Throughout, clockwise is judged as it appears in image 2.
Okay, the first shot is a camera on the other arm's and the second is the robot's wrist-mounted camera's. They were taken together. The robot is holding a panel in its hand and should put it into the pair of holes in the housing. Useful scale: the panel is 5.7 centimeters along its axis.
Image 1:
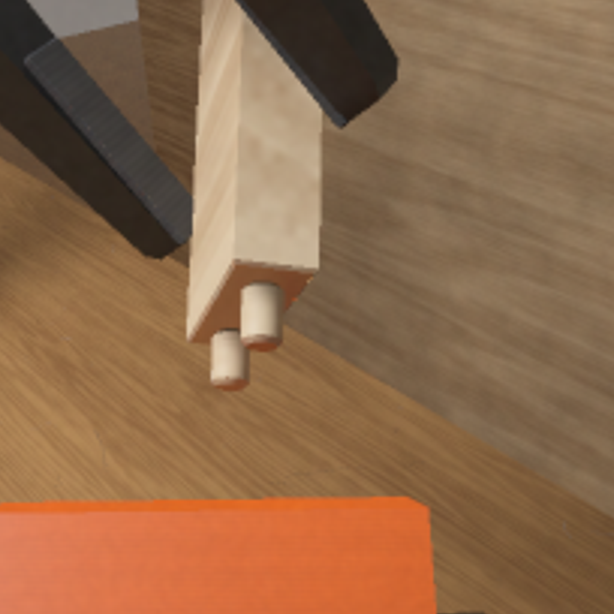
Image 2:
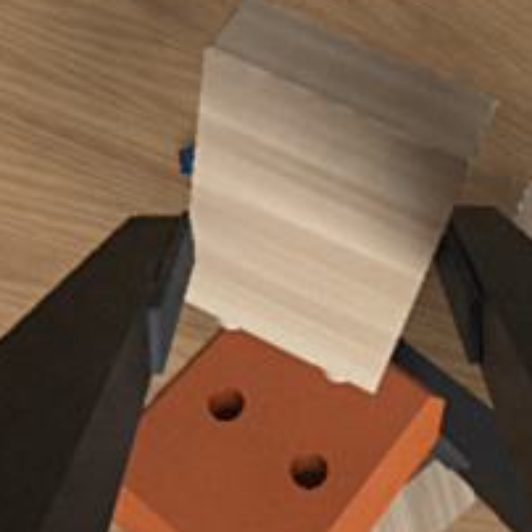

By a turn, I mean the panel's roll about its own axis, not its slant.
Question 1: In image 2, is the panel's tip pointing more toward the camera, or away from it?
Away
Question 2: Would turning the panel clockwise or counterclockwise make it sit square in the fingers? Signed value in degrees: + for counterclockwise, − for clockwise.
+26
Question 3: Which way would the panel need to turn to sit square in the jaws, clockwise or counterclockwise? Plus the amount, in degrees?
26° counterclockwise
